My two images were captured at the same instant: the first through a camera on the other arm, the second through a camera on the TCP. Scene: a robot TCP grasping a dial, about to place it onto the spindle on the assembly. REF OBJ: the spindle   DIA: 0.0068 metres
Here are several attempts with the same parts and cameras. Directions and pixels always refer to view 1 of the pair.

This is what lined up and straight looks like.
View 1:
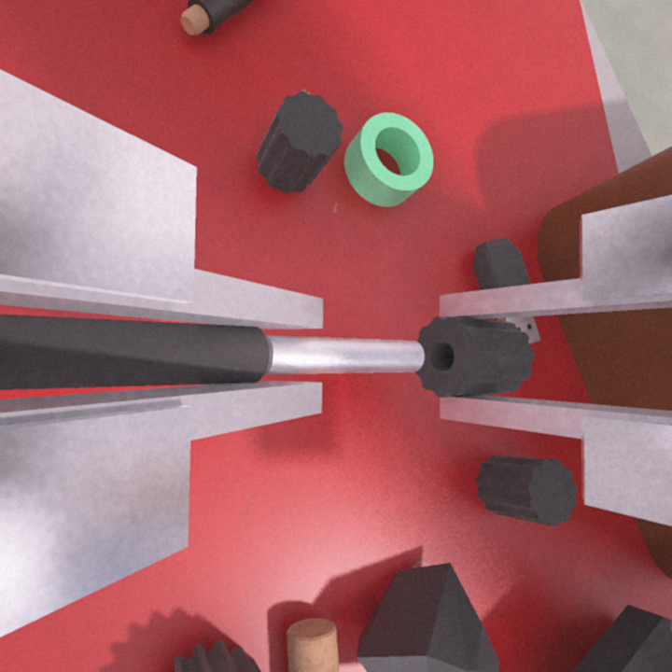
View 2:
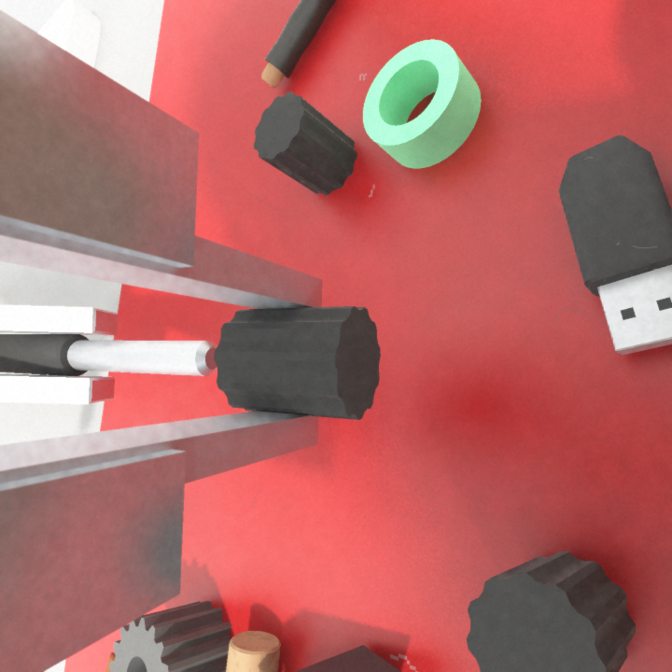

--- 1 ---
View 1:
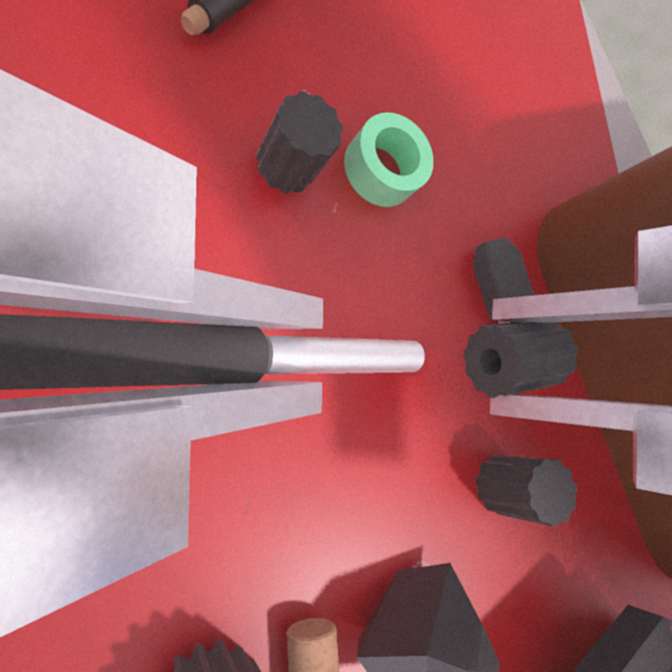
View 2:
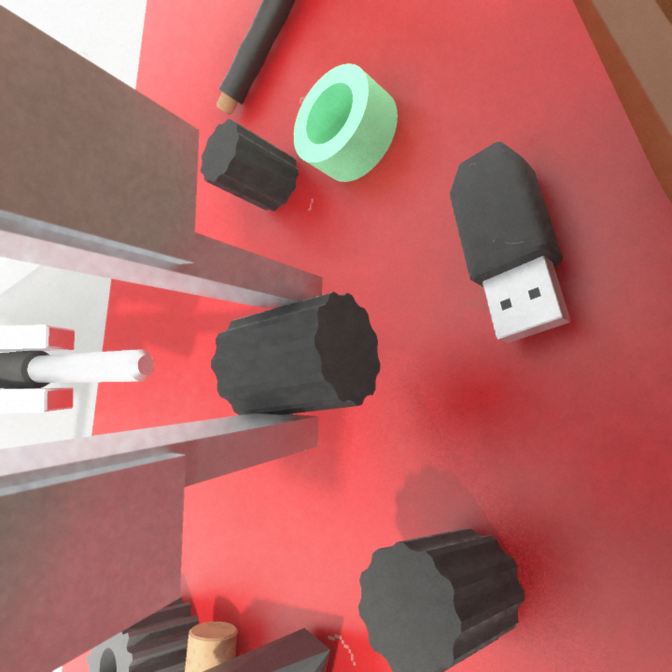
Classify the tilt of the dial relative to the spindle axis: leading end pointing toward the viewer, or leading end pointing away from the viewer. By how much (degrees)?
6° away
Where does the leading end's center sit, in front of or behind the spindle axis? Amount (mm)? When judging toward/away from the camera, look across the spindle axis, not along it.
0.8 mm behind
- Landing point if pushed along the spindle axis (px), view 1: [414, 361]

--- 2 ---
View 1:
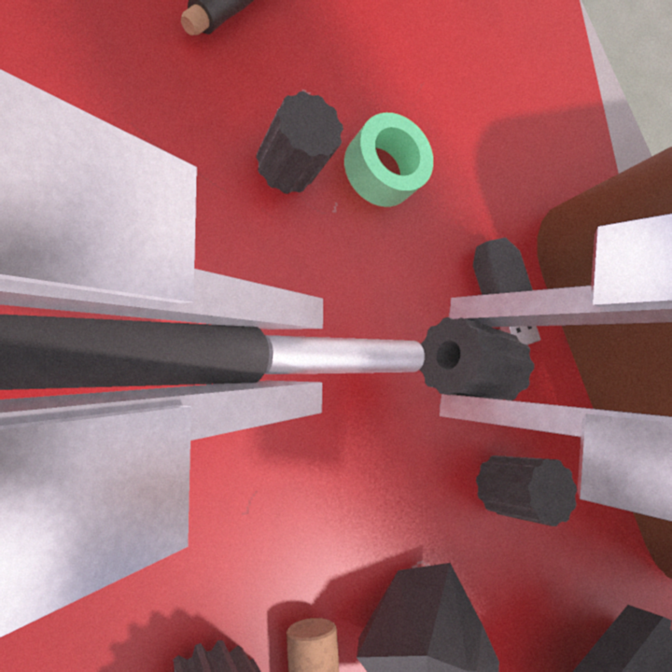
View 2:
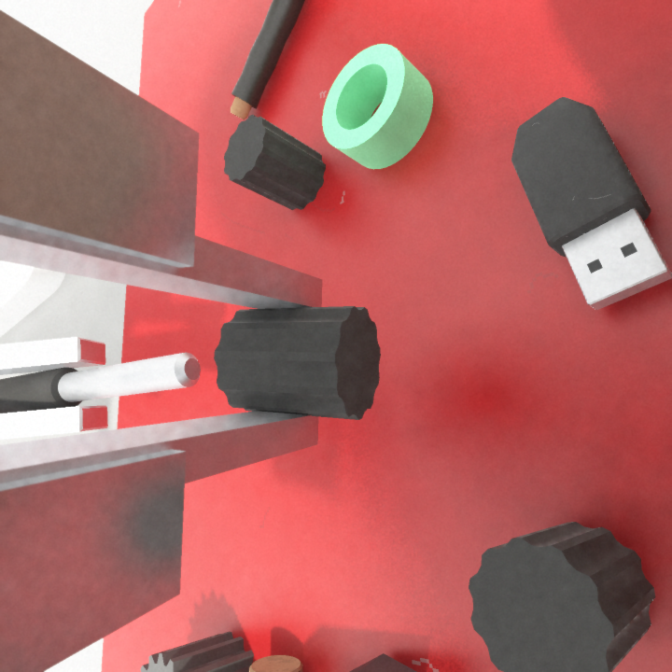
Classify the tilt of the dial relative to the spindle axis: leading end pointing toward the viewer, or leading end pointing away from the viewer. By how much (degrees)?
3° toward
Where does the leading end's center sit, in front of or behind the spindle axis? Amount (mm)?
1.6 mm behind
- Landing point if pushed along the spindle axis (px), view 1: [411, 354]

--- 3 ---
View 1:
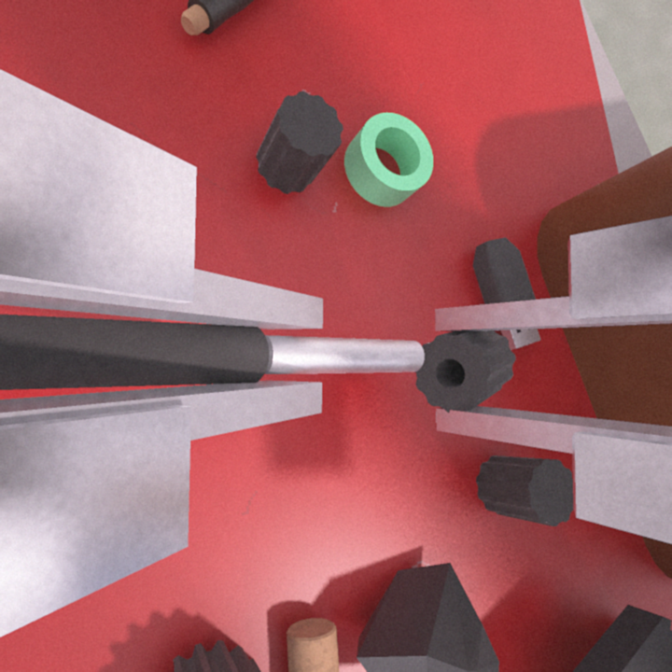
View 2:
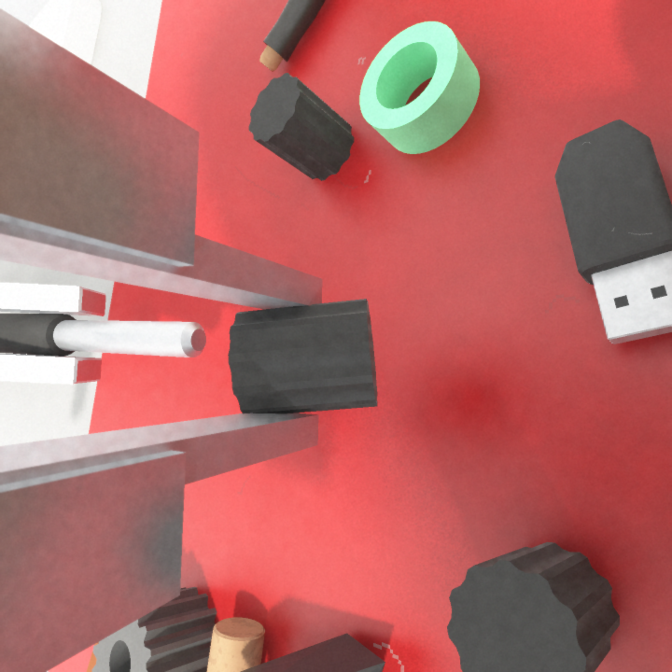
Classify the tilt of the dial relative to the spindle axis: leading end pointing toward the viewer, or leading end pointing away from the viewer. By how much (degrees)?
19° toward
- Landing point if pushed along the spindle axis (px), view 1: [416, 374]
